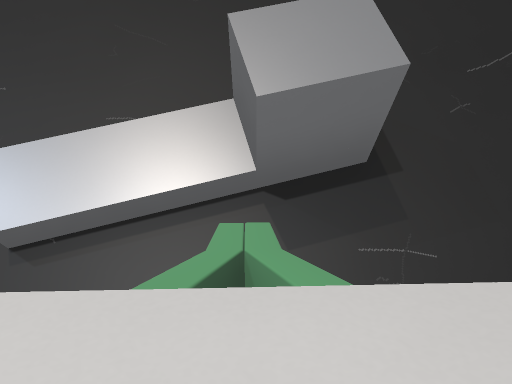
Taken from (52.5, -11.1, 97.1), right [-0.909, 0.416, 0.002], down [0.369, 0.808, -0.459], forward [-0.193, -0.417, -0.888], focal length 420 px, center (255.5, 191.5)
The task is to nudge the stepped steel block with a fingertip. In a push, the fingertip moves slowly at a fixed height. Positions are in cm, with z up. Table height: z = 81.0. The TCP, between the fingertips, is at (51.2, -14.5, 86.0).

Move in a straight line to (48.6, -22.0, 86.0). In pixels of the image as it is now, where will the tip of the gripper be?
(228, 50)

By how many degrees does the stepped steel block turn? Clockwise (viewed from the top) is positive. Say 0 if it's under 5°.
0

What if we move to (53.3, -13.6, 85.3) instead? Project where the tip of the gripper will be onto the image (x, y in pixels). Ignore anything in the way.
(191, 328)

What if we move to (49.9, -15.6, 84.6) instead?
(272, 227)

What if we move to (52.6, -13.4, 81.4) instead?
(225, 343)

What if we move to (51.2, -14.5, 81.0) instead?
(248, 300)

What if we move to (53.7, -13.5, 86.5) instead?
(169, 331)

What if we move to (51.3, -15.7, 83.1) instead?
(232, 256)

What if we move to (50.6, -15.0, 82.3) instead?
(259, 273)
